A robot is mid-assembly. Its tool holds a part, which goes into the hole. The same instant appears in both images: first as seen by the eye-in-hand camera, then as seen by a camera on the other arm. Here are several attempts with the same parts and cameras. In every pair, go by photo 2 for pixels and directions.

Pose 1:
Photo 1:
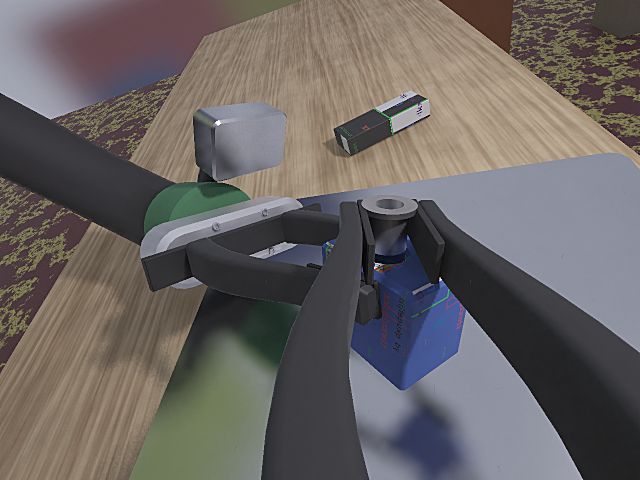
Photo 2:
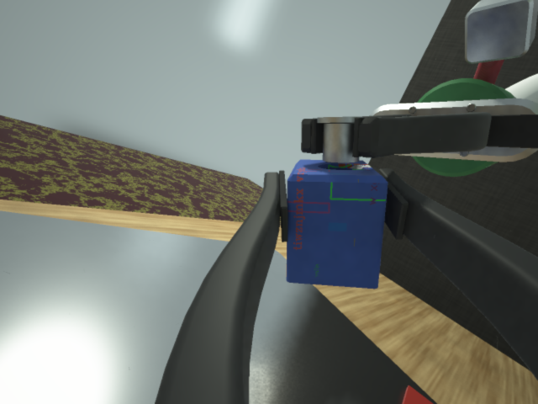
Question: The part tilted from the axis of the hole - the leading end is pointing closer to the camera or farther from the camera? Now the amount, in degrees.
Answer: 0°

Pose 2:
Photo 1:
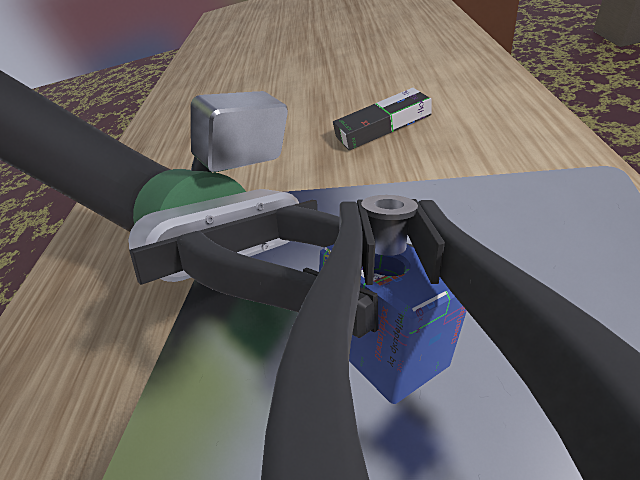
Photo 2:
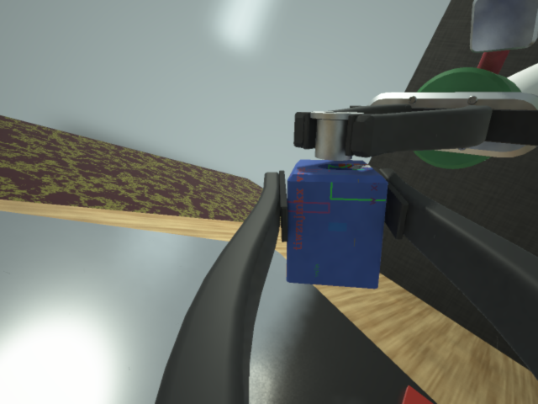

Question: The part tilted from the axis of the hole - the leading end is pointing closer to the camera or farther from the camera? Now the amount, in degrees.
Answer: farther, 4°

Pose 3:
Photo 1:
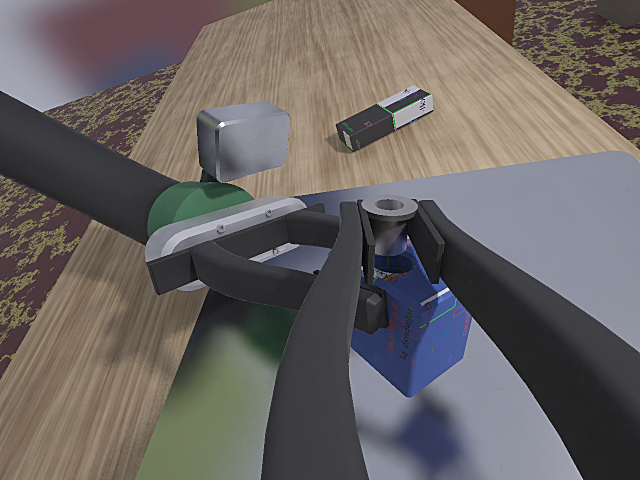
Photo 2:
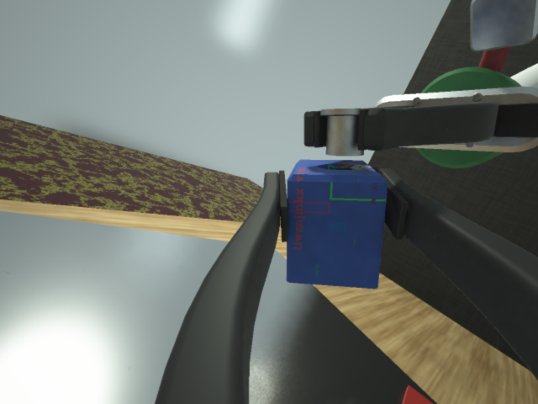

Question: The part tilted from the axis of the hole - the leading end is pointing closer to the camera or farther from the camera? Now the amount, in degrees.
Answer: 0°
